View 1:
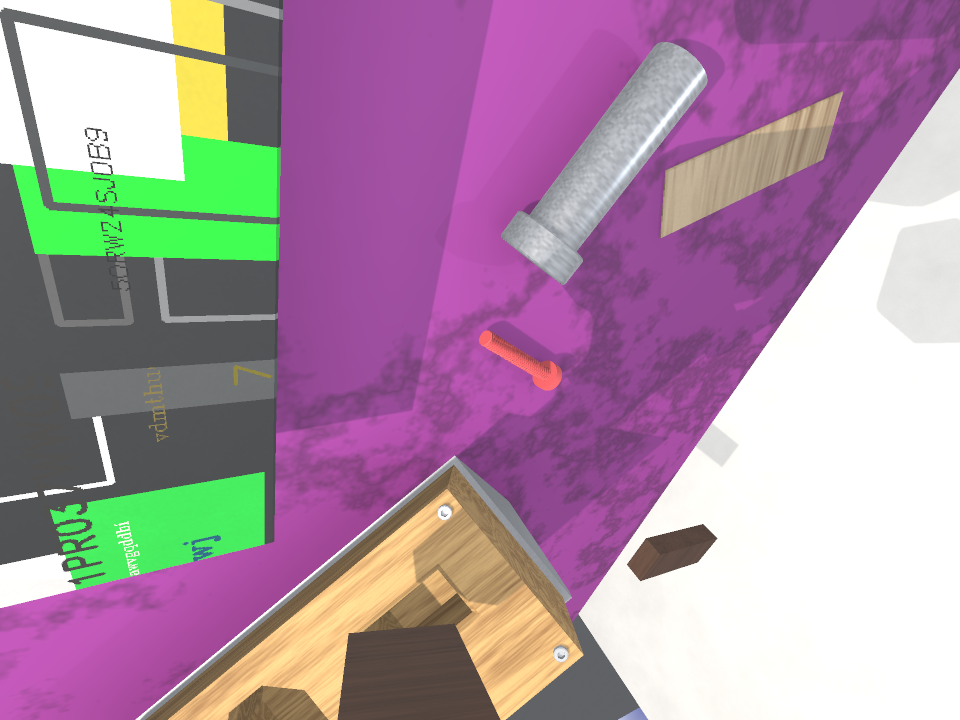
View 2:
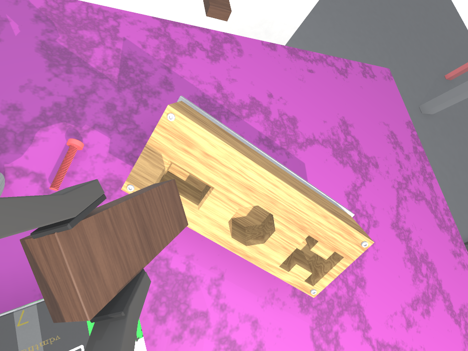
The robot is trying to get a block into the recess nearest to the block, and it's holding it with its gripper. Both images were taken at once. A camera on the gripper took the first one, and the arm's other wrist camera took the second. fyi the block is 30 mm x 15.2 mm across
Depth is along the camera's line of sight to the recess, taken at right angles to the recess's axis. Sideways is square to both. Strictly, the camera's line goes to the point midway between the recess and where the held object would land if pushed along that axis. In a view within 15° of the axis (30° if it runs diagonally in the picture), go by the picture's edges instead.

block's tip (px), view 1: (402, 656)
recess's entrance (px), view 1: (416, 625)
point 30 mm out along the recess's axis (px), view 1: (401, 682)
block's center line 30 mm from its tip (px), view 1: (410, 711)
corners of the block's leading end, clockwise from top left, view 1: (348, 632), (454, 623), (454, 680), (347, 692)
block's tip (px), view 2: (171, 204)
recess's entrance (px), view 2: (184, 186)
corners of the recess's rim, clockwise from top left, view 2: (170, 163), (210, 188), (197, 206), (157, 183)
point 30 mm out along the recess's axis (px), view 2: (174, 205)
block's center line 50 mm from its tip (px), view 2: (116, 240)
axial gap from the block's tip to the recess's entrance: 25 mm
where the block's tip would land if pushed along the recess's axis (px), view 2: (179, 188)
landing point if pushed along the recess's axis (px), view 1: (414, 613)
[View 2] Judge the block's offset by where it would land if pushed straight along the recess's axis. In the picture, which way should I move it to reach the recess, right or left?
right
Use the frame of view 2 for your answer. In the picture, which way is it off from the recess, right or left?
left
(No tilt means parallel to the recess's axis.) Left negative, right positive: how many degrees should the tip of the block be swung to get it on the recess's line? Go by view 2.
-15.4°
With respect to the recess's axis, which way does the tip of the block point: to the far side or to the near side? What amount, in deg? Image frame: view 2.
far side, 2.4°
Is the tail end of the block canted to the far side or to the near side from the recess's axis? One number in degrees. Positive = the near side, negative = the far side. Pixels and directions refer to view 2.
2.4
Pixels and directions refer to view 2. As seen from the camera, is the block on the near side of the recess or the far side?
far
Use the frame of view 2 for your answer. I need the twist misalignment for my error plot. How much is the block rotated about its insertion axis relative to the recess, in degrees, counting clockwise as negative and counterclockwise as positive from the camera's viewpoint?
-39.6°
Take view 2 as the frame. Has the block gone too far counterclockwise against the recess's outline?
No
